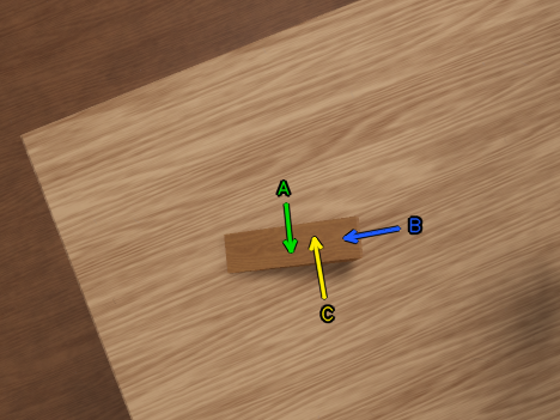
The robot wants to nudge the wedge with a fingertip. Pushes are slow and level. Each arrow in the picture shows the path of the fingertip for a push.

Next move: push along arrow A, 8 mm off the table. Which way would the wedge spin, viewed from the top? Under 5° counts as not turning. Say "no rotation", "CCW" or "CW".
CCW
